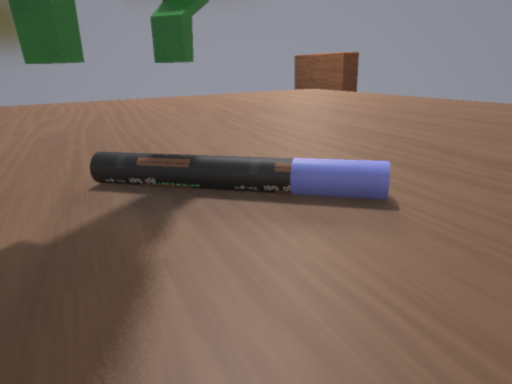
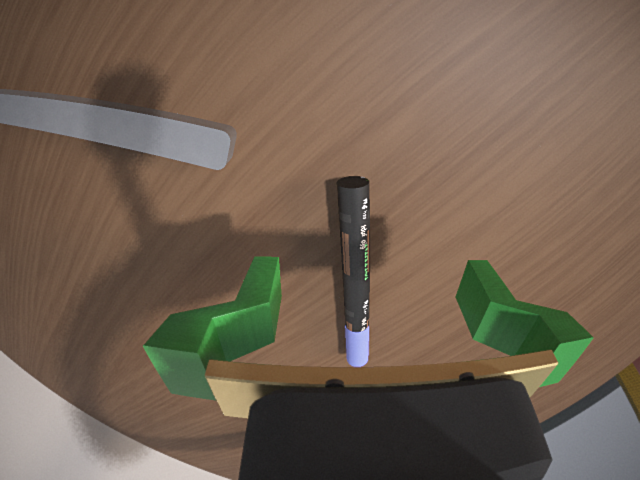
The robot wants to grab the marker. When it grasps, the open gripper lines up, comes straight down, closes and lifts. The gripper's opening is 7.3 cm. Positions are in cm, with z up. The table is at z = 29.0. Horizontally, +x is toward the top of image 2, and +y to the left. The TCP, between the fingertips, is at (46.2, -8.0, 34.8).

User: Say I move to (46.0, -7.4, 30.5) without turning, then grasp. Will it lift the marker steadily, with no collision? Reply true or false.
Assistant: false

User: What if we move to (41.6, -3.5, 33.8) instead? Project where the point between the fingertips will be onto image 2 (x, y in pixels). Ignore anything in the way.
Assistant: (272, 335)

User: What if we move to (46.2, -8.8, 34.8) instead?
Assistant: (395, 279)
